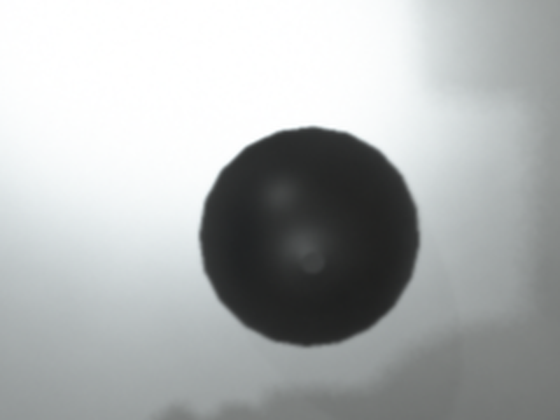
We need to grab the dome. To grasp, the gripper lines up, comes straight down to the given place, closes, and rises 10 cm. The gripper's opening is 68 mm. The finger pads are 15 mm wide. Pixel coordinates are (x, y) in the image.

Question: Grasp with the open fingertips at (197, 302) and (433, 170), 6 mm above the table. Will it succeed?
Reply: Yes.
